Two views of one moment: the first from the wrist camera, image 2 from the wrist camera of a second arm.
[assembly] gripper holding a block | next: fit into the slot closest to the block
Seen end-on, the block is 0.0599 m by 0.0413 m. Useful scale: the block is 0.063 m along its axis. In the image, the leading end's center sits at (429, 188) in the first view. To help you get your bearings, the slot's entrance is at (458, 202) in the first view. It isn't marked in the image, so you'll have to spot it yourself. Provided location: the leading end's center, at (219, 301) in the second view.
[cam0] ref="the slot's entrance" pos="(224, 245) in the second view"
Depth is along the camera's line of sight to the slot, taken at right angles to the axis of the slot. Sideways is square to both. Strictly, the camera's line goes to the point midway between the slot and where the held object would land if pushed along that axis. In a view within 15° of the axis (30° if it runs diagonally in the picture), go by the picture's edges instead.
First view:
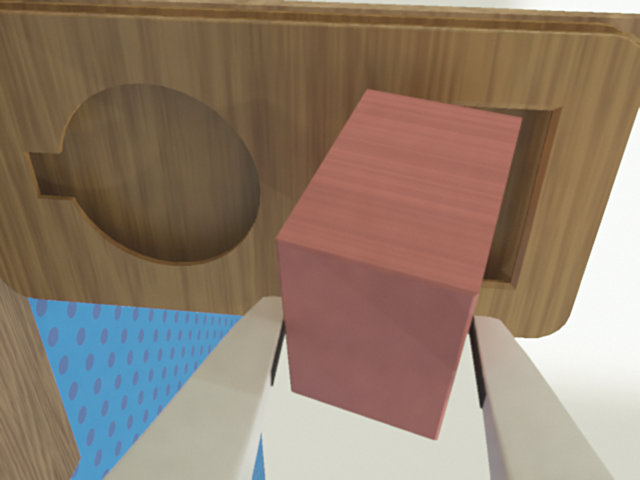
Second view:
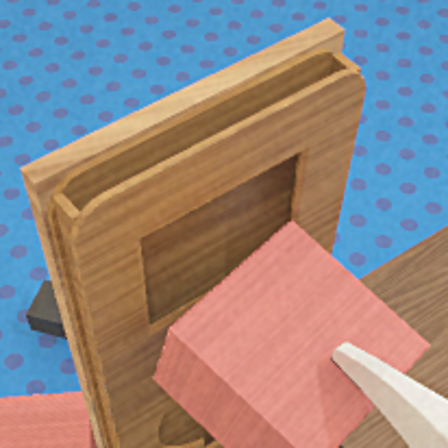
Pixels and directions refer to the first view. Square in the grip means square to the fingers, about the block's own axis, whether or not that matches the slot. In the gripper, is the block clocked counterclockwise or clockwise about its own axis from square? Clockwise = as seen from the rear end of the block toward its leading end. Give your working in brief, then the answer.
Across its leading end, its midline runs from (366, 173) to (496, 203)
Square in the fingers, that would run from (366, 172) to (495, 204)
So it's rolled about 2° counterclockwise
=> counterclockwise

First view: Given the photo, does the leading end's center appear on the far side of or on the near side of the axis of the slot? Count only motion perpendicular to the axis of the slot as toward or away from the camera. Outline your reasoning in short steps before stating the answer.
The first view: leading end at (429, 188), slot at (458, 202)
The second view: leading end at (219, 301), slot at (224, 245)
Let g be the gap along the axis, d the offset away from the first view's camera, and s the offset to the right in the first view
s ≈ -8.3 mm
In the first view it looks -5.8 mm out along the axis: 0.51 g + 0.86 d + 0.04 s = -5.8
In the second view it looks 11.7 mm out along the axis: 0.85 g + 0.14 d - 0.51 s = 11.7
Solving: g = 10.9 mm, d = -12.8 mm
=> near side

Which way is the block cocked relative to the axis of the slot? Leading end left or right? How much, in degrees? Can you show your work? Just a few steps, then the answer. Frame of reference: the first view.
Leading end at (429, 188)
50 mm back along its center line: (381, 312)
If it were straight, that would be at (439, 292)
The difference has a component of 62.5 px left
At about 4.24 px/mm, that's 62.5 / 4.24 = 14.7 mm
Its rear end leans asin(14.7 / 50) = 17° that way, so its leading end points right
=> 17° right

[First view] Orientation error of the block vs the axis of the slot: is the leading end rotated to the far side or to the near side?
near side

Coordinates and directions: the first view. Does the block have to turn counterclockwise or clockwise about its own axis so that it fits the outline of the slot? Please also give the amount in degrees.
1° counterclockwise
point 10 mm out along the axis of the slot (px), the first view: (461, 218)
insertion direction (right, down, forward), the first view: [0.11, -0.55, 0.83]
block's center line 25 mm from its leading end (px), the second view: (271, 350)
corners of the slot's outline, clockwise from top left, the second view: (142, 241), (303, 153), (290, 248), (152, 330)
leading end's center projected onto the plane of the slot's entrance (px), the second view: (200, 281)
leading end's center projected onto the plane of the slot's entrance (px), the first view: (427, 171)
